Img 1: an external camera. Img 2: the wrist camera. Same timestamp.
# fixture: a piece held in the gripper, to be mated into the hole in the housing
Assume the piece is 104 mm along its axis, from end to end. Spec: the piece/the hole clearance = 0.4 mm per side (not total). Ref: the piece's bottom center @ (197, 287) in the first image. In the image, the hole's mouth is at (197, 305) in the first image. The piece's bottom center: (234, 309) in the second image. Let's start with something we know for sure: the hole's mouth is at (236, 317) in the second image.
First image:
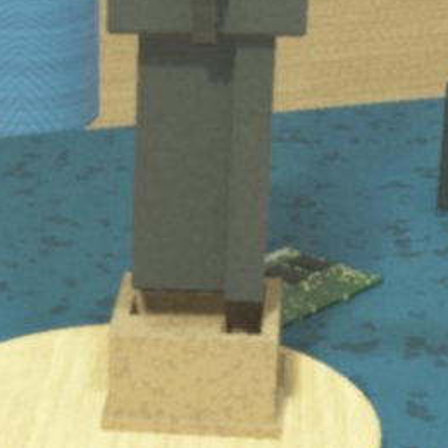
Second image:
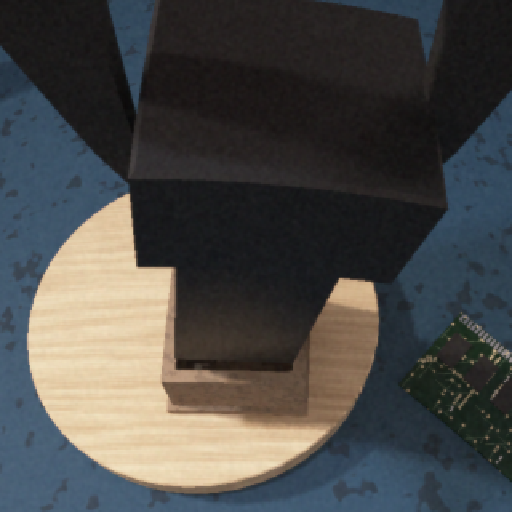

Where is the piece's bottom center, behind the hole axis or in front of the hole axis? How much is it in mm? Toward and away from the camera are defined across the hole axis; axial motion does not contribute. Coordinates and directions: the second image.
Behind, 0.2 mm
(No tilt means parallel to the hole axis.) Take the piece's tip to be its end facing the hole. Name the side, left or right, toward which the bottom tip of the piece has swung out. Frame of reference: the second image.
left
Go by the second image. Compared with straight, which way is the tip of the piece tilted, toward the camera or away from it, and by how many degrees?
Away from the camera, 2°
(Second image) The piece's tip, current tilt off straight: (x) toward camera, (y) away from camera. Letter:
y
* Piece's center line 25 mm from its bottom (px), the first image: (200, 199)
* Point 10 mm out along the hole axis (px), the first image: (198, 272)
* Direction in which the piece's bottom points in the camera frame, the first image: [0.00, 0.96, 0.29]
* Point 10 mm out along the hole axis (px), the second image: (234, 304)
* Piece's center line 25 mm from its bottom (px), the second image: (243, 273)
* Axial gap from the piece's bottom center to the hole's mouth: 5.8 mm
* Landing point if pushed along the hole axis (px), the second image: (235, 317)
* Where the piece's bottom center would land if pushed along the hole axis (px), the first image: (196, 306)
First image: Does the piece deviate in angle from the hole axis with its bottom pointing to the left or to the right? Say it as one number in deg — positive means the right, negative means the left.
-1
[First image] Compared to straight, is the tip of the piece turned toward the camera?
Yes
